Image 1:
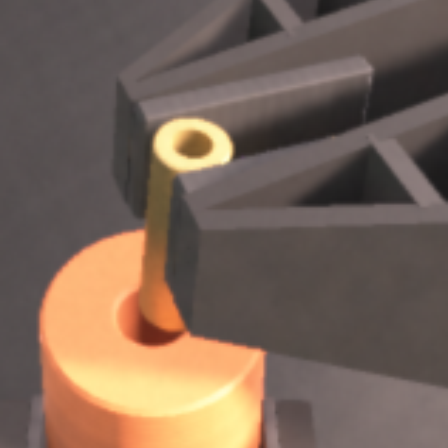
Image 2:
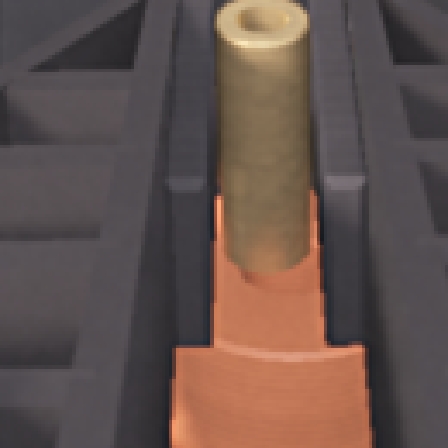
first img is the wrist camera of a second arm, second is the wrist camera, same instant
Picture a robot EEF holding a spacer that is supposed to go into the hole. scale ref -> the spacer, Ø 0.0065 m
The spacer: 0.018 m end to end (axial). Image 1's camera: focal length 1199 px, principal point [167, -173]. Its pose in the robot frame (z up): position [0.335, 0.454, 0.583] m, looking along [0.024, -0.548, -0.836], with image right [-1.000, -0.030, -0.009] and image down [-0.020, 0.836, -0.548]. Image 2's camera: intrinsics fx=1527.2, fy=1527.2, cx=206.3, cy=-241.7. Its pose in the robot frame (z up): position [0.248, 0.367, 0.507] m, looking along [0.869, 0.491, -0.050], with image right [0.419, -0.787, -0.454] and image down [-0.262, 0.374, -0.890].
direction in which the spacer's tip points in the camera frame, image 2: [0.03, 0.94, 0.35]
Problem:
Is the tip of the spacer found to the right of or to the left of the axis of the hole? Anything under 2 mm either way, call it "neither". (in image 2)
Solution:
neither
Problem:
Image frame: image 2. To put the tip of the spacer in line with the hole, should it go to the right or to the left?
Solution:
right
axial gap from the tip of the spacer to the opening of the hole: 0.0026 m
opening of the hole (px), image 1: [153, 312]
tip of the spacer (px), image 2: [266, 243]
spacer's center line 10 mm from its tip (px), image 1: [183, 218]
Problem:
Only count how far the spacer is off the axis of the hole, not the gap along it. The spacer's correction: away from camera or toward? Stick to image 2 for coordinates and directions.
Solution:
Away from the camera.
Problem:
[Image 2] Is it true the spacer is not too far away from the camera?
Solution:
Yes
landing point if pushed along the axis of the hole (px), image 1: [174, 321]
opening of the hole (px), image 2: [288, 263]
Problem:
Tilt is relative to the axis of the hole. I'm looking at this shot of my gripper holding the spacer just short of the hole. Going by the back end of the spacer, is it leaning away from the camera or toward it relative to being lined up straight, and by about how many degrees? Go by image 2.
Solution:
Toward the camera, 4°
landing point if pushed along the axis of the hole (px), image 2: [266, 274]
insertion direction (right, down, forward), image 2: [0.00, 0.96, 0.29]
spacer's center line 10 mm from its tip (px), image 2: [264, 125]
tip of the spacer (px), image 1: [174, 300]
